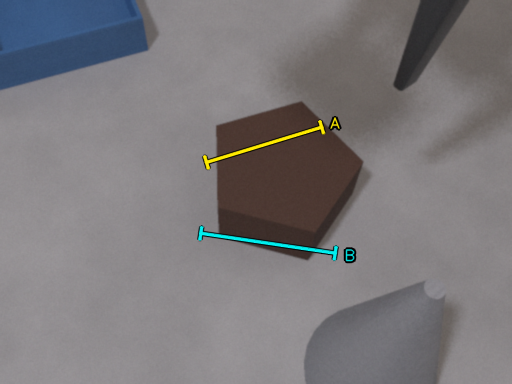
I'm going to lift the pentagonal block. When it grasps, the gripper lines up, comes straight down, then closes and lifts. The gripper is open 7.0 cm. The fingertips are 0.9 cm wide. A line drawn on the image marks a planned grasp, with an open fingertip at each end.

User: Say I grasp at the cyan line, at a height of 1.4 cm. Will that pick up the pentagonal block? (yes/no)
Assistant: no
